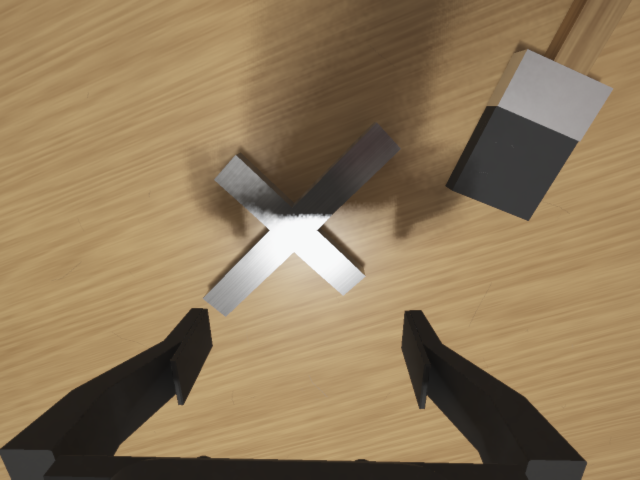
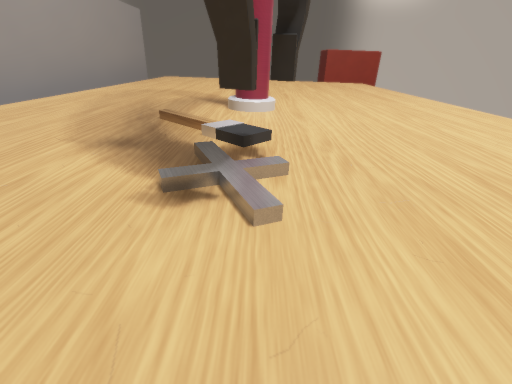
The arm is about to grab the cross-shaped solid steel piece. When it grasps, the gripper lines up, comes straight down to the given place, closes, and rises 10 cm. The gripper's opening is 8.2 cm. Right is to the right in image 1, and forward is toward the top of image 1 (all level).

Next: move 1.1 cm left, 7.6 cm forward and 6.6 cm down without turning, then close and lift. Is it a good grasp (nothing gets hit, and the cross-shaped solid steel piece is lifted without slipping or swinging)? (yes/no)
no

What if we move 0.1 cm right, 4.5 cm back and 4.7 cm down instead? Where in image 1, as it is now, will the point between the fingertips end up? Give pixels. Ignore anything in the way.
(313, 345)
